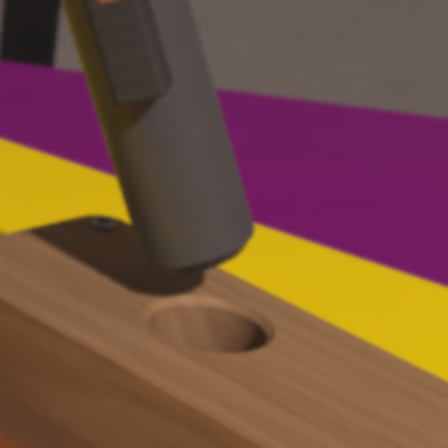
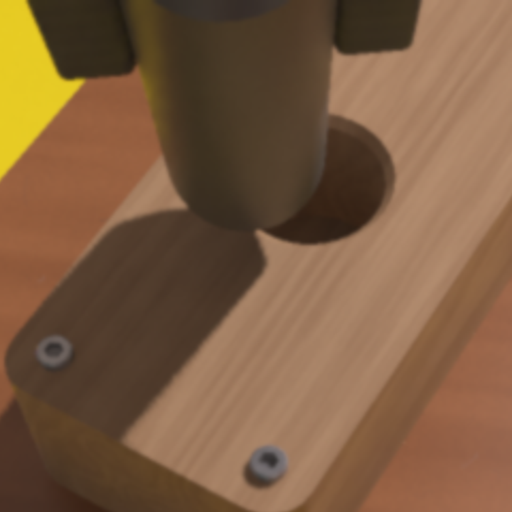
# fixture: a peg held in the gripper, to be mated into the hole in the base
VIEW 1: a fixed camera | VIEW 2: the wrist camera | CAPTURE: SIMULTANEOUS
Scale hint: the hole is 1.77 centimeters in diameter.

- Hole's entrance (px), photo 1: [208, 323]
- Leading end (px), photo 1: [202, 256]
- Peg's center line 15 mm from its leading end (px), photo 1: [174, 163]
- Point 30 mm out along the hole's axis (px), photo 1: [238, 131]
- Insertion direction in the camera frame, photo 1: [-0.14, 0.91, 0.39]
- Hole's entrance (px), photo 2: [310, 177]
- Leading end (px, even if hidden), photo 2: [245, 157]
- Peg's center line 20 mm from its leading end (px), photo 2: [238, 83]
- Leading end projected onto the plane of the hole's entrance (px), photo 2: [249, 203]
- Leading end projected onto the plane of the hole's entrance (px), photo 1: [195, 300]
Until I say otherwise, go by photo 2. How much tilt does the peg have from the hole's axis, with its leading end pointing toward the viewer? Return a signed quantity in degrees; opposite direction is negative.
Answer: -24
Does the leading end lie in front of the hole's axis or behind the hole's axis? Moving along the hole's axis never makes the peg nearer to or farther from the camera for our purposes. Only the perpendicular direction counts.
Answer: In front
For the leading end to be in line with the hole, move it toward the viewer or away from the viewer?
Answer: Away
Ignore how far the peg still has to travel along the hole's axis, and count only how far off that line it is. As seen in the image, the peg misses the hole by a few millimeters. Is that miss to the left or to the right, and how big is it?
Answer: To the left, 7.2 mm
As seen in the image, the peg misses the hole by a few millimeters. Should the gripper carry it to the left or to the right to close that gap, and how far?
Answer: To the right, 7.2 mm
